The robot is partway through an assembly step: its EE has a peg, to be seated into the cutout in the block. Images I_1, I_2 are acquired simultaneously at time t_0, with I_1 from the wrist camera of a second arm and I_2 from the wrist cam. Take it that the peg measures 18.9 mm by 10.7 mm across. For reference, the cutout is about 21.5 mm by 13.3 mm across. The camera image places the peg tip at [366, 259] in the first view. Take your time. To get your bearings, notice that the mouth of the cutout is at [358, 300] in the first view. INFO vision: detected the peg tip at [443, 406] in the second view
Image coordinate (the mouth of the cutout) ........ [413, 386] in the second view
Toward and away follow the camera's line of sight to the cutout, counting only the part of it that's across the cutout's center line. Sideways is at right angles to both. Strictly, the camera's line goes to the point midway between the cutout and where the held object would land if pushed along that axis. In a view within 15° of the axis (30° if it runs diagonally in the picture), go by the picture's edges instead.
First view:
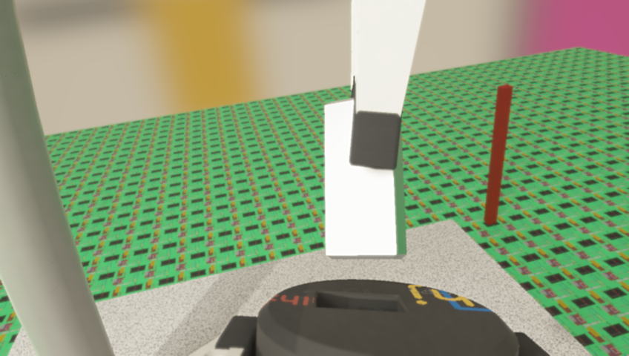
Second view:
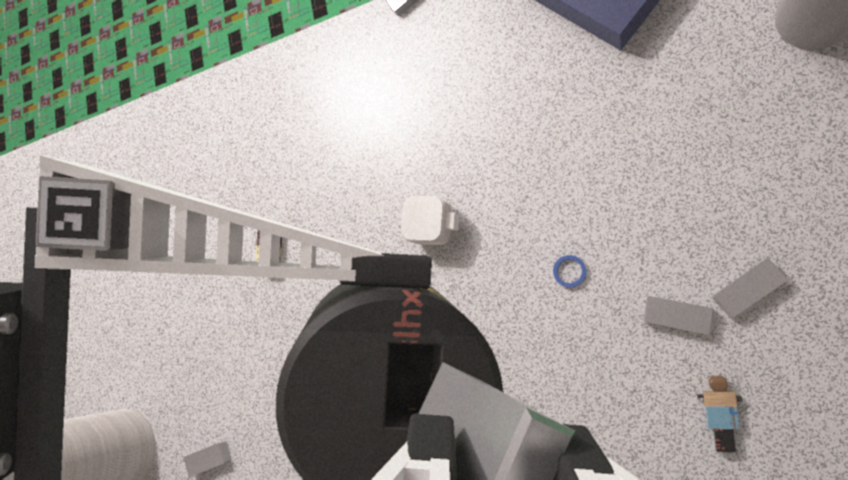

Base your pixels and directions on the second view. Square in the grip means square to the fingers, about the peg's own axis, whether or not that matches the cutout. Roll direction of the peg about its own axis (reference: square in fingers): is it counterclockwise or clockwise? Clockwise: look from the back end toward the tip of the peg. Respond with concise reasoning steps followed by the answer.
Across its tip, its midline runs from [428, 438] to [457, 374]
Square in the fingers, that would run from [440, 441] to [445, 371]
So it's rolled about 23° clockwise
Answer: clockwise

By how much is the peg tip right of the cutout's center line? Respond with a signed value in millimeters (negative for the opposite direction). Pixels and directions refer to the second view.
5.1

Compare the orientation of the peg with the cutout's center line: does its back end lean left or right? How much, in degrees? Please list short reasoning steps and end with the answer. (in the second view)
Tip at [443, 406]
30 mm back along its center line: [496, 447]
If it were straight, that would be at [465, 456]
The difference has a component of 32.8 px right
At about 5.29 px/mm, that's 32.8 / 5.29 = 6.2 mm
Its back end leans asin(6.2 / 30) = 12° that way, so its tip points left
Answer: right, 12 deg

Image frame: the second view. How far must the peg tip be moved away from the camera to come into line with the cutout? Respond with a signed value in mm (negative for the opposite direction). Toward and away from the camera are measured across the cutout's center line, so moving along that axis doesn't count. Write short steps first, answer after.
The second view: tip at [443, 406], cutout at [413, 386]
The first view: tip at [366, 259], cutout at [358, 300]
Let g be the gap along the axis, d the offset away from the second view's camera, and s the offset to the right in the second view
s ≈ 5.1 mm
In the second view it looks 6.7 mm out along the axis: 0.28 g + 0.96 d - 0.06 s = 6.7
In the first view it looks 10.8 mm out along the axis: 0.96 g + 0.14 d + 0.25 s = 10.8
Solving: g = 9.3 mm, d = 4.6 mm
Answer: -4.6

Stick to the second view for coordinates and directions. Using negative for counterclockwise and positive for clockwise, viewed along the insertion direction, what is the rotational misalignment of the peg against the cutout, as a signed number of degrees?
+24°

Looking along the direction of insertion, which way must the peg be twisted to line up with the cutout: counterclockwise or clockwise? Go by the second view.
counterclockwise
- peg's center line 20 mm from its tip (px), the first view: [365, 185]
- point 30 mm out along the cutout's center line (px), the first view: [364, 181]
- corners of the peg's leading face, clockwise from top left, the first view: [332, 259], [344, 259], [401, 259], [392, 259]
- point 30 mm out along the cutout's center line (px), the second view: [426, 427]
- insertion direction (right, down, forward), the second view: [-0.10, -0.02, 0.99]
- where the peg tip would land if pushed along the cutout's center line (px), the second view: [438, 395]
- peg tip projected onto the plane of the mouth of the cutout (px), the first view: [365, 293]
